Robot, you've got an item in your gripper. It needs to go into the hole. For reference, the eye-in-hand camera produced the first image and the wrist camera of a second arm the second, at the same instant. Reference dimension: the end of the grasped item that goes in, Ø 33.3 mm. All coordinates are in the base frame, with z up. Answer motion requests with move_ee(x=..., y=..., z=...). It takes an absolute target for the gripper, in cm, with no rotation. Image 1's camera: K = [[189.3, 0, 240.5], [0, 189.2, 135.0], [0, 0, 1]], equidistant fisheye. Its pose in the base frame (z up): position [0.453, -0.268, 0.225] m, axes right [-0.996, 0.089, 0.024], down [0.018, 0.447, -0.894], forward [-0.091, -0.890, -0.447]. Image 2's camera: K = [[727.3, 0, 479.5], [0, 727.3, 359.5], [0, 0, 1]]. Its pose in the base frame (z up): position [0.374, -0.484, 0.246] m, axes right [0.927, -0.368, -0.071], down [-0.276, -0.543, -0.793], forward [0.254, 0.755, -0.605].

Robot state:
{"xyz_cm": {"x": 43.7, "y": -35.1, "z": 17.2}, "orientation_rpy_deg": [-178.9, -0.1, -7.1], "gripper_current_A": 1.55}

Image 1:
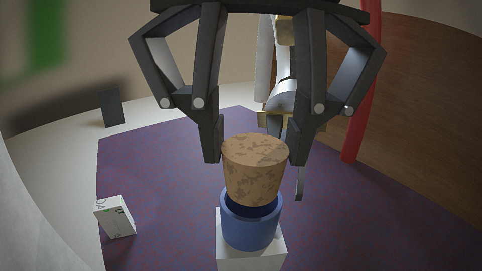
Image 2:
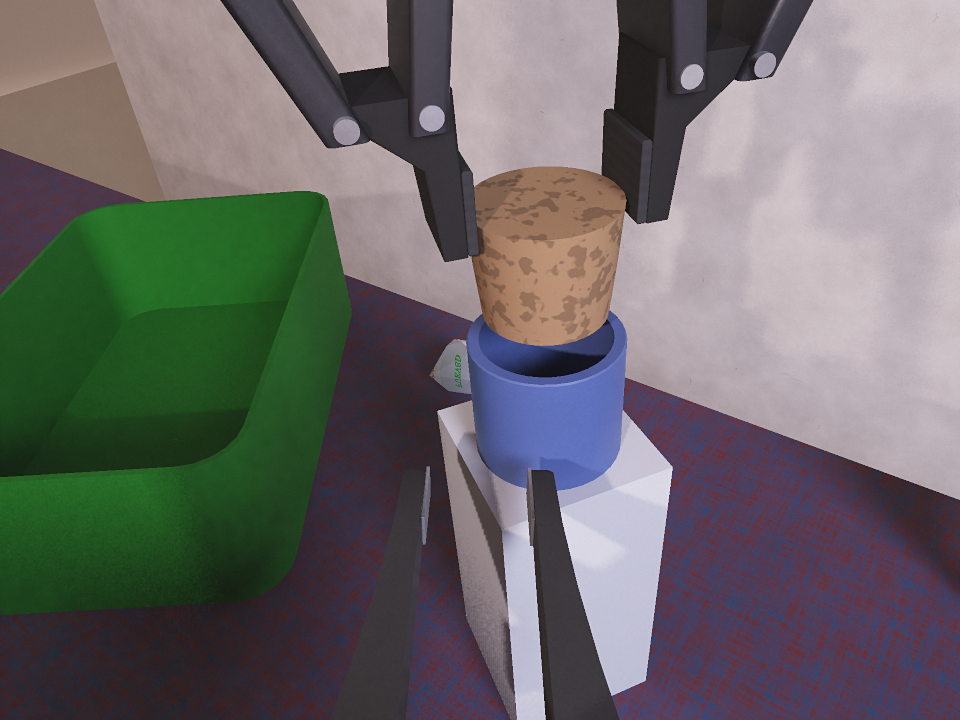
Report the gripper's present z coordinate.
17.2 cm
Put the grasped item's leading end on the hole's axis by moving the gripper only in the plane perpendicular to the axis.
move_ee(x=43.7, y=-35.1, z=17.2)
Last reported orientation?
[-178.9, -0.1, -7.1]
